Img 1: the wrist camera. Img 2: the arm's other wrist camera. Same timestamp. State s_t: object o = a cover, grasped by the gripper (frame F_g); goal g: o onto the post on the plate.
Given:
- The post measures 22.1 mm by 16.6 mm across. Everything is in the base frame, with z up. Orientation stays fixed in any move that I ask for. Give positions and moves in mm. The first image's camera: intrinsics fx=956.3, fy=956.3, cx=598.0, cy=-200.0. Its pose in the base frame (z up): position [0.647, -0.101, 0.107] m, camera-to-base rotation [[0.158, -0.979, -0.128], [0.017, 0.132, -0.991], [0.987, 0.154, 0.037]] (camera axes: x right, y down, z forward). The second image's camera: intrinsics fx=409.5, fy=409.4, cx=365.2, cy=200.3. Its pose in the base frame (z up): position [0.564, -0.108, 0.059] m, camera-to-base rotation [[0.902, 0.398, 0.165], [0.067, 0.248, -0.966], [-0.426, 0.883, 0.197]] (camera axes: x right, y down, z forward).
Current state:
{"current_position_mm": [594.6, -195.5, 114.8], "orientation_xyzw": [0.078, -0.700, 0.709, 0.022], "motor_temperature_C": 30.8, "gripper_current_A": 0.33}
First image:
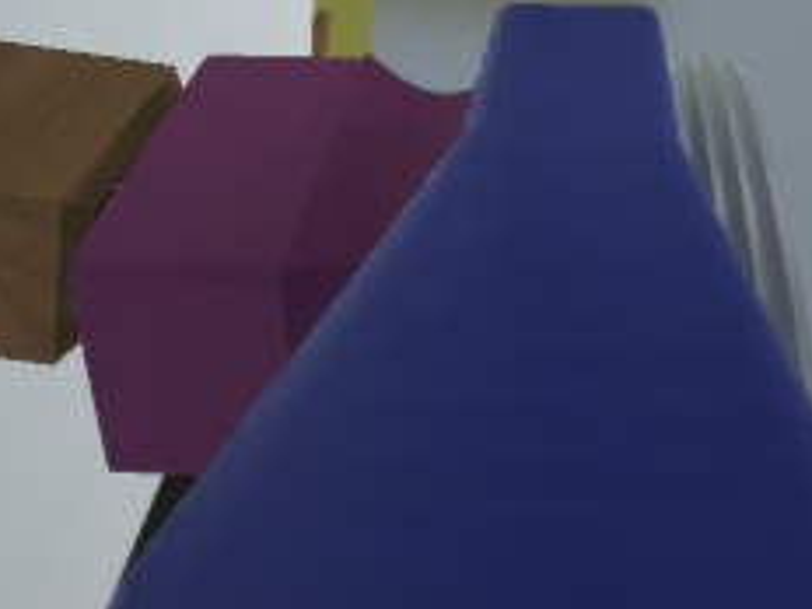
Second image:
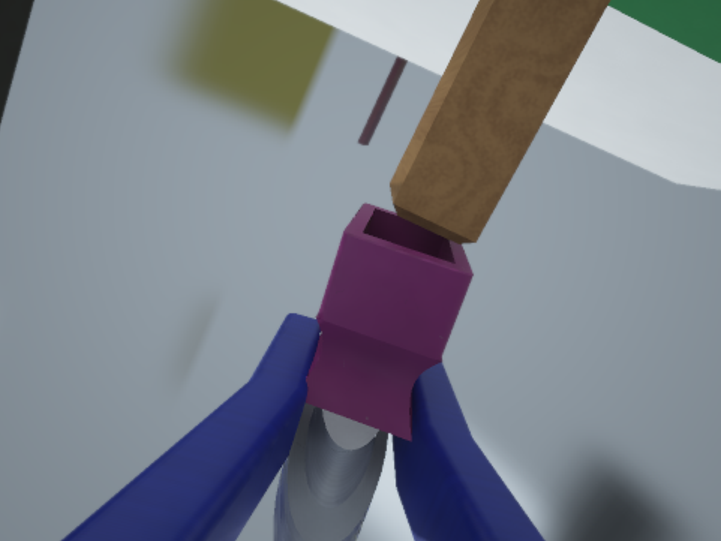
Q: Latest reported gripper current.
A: 0.33 A

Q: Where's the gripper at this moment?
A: [594.6, -195.5, 114.8]
